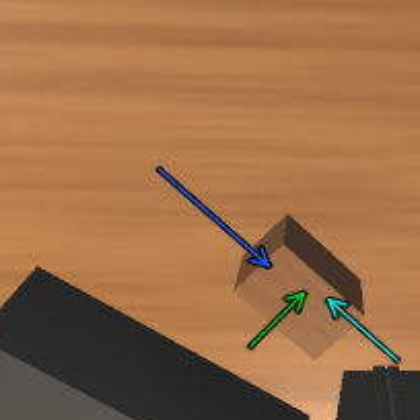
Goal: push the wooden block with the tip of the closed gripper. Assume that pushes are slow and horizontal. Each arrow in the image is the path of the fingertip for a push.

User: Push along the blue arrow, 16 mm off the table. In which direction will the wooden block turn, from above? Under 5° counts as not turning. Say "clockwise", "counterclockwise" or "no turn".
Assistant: no turn
